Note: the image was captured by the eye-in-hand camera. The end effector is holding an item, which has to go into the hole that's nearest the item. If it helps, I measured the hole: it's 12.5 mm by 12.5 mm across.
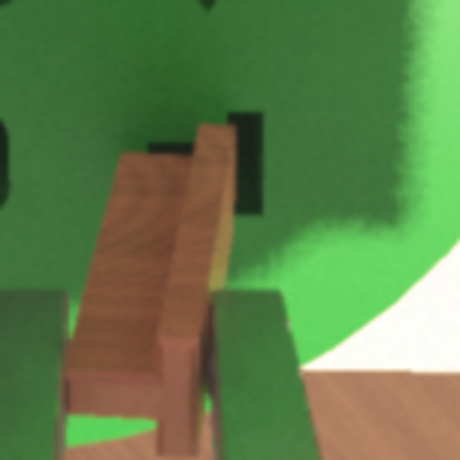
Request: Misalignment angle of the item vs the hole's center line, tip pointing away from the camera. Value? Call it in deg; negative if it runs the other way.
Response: 1

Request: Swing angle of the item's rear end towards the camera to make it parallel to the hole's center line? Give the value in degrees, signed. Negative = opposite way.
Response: -1

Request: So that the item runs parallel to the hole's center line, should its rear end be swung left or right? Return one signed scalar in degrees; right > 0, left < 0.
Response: 5

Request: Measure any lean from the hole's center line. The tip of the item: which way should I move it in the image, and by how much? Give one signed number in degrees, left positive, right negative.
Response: 5°

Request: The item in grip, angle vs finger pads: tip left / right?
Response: right

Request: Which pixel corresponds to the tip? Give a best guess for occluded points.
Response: (178, 171)

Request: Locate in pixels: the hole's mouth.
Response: (205, 164)

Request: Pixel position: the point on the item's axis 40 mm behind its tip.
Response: (138, 358)

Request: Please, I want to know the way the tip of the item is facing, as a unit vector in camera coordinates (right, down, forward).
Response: [0.11, -0.37, 0.92]

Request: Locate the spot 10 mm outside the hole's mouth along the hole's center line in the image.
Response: (206, 206)

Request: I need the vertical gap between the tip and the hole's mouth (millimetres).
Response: 2.4 mm

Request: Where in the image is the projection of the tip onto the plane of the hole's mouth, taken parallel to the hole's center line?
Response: (178, 162)

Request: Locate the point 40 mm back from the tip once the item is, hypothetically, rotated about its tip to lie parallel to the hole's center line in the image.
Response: (180, 366)
